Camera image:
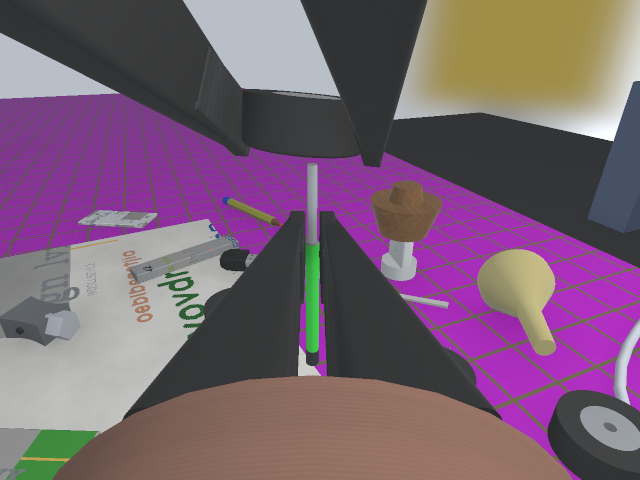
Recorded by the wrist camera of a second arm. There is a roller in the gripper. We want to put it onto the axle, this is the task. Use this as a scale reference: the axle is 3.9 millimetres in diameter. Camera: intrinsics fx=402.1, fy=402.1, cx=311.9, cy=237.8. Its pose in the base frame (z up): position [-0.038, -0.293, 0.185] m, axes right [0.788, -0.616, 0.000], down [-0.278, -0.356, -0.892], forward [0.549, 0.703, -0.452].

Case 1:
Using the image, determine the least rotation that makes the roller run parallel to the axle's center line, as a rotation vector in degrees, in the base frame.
[0, -7, 0]

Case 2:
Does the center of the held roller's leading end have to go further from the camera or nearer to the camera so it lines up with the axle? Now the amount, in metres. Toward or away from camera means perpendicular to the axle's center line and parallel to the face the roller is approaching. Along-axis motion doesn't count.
further, 0.0011 m

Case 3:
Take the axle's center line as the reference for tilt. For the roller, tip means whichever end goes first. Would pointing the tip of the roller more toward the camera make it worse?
Yes

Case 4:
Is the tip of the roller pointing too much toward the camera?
Yes

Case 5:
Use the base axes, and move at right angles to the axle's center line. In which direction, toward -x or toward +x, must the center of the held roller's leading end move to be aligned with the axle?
+x

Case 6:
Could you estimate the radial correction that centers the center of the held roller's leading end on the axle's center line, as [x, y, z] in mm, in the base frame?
[3.5, -1.3, 0.0]

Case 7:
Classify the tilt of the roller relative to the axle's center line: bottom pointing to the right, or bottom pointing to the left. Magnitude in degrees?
left, 5°

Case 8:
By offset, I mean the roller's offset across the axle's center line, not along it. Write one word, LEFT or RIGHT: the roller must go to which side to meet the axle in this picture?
RIGHT

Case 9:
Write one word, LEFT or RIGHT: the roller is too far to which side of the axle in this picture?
LEFT
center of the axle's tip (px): [312, 164]
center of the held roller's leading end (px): [302, 145]
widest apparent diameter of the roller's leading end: 122 px
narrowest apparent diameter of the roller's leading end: 20 px
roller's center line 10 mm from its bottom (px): [305, 118]
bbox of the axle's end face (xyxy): [307, 162, 317, 165]
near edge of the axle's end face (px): [312, 165]
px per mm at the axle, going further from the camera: 0.7
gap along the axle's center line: 0.0074 m
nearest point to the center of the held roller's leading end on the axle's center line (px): [312, 145]
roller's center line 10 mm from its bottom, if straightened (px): [302, 118]
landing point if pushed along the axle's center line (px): [303, 165]
